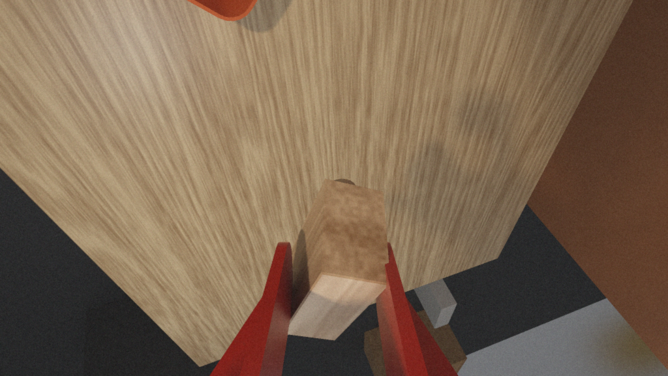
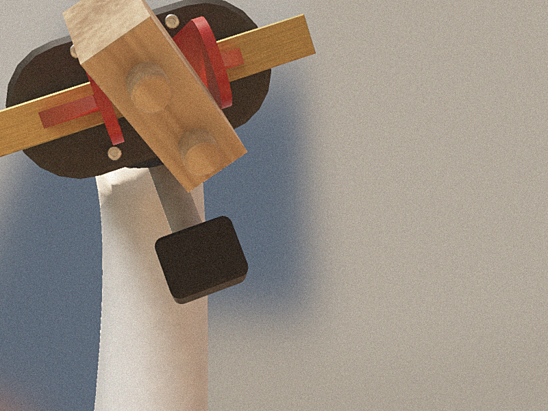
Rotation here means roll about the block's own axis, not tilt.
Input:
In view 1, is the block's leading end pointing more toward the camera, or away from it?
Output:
Away
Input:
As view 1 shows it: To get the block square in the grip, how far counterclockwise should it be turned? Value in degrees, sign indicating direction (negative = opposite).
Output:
18.2
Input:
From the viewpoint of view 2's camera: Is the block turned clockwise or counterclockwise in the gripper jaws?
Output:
Counterclockwise
